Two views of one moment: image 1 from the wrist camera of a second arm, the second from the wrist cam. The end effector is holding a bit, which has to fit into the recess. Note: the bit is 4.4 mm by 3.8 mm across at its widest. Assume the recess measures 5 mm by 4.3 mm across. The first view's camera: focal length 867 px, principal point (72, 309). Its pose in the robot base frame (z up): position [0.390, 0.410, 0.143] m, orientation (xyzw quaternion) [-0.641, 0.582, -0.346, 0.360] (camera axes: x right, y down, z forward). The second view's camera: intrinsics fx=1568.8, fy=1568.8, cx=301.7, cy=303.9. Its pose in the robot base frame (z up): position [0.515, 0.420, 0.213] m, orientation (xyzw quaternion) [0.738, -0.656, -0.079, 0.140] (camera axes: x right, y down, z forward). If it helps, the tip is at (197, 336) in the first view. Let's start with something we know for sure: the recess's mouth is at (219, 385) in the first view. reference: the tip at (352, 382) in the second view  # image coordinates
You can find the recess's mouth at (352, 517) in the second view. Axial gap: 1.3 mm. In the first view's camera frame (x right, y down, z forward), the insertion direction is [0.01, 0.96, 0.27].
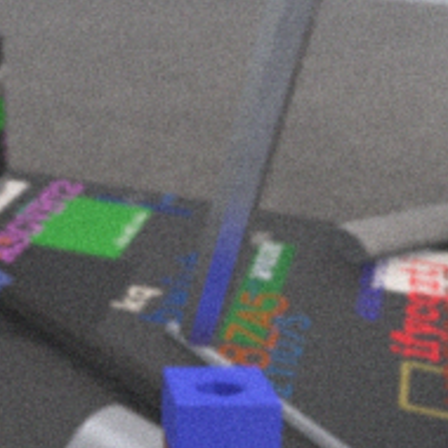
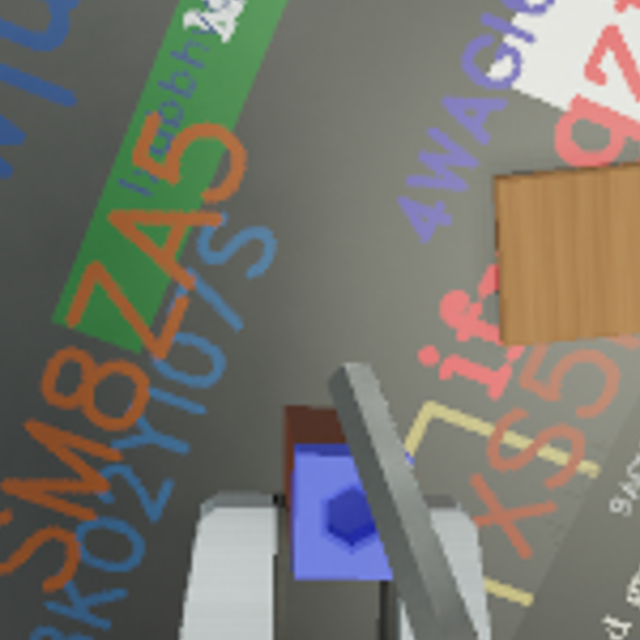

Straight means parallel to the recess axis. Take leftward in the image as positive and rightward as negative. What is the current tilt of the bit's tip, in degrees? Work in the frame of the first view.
11.3°
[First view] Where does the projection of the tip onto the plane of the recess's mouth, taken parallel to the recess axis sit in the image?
(197, 348)
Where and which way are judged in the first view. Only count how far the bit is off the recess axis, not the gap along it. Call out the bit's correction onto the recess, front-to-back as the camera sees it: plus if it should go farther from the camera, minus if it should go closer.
-11 mm
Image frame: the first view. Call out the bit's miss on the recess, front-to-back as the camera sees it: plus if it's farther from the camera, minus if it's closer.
+11 mm
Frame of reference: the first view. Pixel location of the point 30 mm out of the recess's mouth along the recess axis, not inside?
(231, 60)
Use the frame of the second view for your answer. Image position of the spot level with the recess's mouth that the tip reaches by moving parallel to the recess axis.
(350, 380)
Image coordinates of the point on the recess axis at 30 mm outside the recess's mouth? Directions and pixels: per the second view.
(387, 609)
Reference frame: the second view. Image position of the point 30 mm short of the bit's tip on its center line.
(437, 613)
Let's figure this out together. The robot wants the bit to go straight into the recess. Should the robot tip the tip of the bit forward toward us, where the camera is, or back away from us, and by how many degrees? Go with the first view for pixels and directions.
Forward toward us, 22.6 degrees.
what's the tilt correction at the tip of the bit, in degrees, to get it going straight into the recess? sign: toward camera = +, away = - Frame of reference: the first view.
+22.6°
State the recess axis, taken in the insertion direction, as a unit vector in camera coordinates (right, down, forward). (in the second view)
[-0.04, -0.06, 1.00]
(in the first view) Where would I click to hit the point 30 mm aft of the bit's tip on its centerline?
(272, 78)
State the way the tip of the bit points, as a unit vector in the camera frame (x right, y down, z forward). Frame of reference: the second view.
[-0.16, -0.46, 0.87]
